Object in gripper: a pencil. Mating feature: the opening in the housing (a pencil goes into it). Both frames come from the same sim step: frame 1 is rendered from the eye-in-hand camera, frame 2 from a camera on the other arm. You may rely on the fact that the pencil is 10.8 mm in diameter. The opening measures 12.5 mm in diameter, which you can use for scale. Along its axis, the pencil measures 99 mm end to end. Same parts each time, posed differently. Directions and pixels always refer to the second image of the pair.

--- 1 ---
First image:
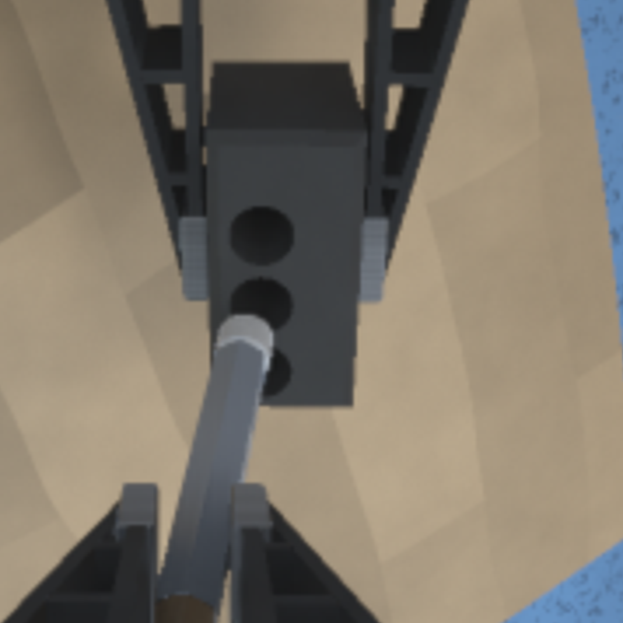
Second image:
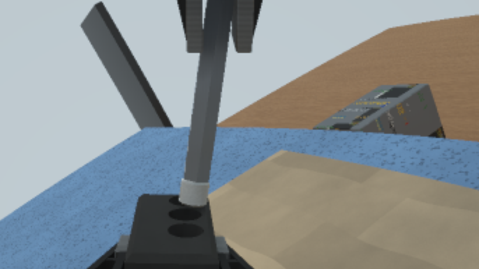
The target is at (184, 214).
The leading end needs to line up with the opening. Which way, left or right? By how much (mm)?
left, 3 mm
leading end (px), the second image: (192, 204)

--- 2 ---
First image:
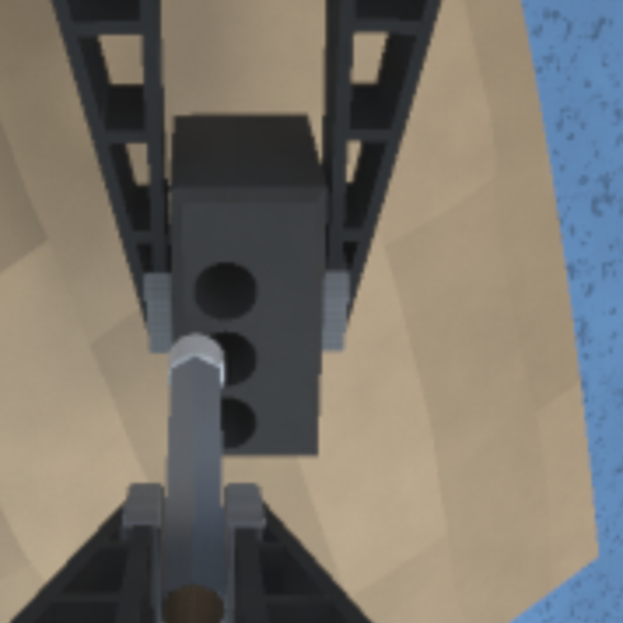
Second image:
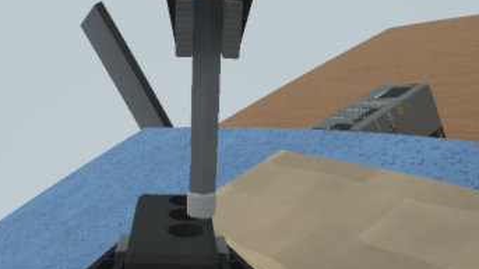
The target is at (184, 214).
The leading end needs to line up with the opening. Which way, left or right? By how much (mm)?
left, 6 mm
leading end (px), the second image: (201, 215)

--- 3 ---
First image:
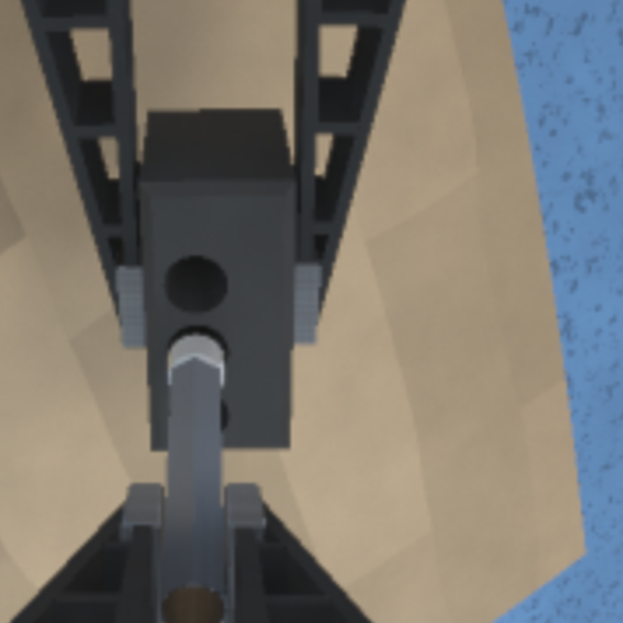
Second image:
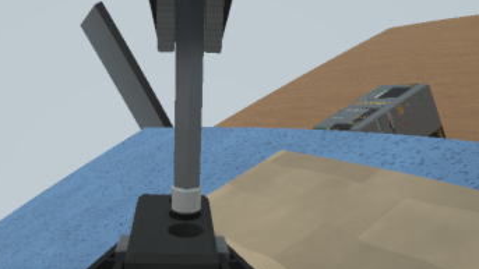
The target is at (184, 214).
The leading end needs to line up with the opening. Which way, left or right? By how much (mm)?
0 mm
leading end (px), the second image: (185, 210)

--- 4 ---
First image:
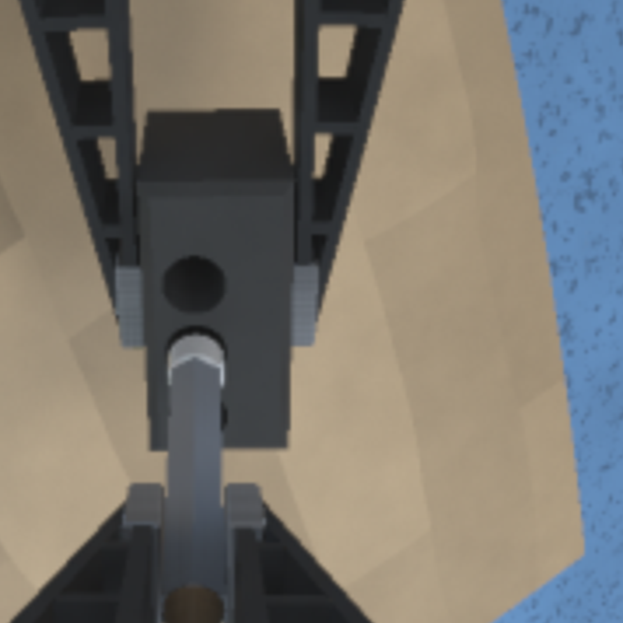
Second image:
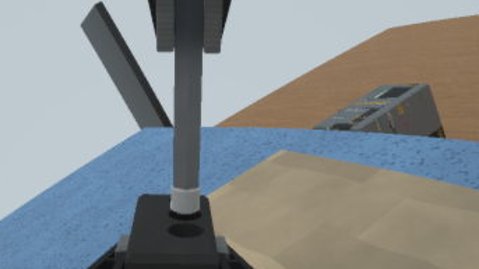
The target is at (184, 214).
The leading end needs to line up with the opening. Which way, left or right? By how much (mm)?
0 mm
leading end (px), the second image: (185, 210)
